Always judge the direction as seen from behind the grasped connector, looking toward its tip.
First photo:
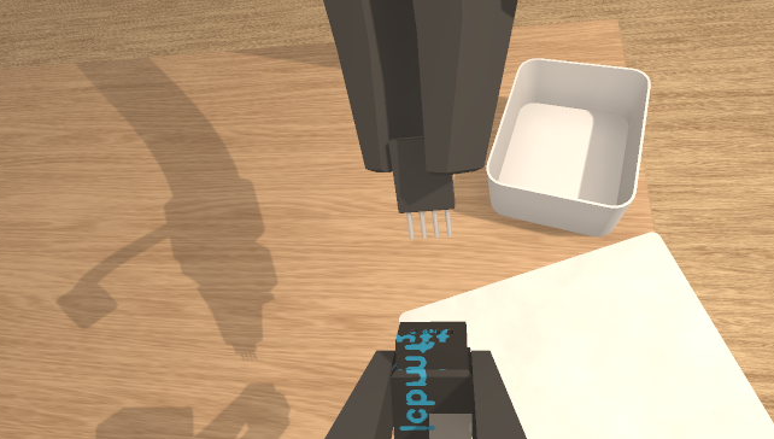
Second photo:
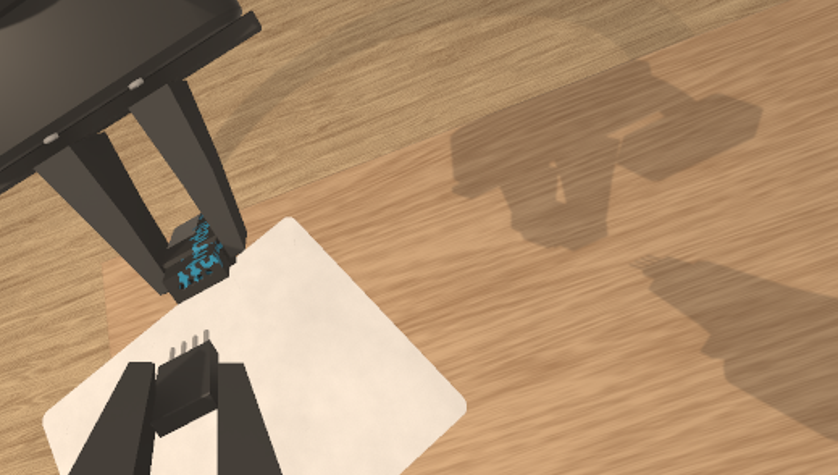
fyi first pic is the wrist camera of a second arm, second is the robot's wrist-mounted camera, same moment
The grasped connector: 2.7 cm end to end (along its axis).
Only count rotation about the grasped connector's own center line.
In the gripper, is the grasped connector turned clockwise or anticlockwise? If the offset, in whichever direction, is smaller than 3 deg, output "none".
anticlockwise
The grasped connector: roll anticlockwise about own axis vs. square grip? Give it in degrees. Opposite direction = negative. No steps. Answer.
30
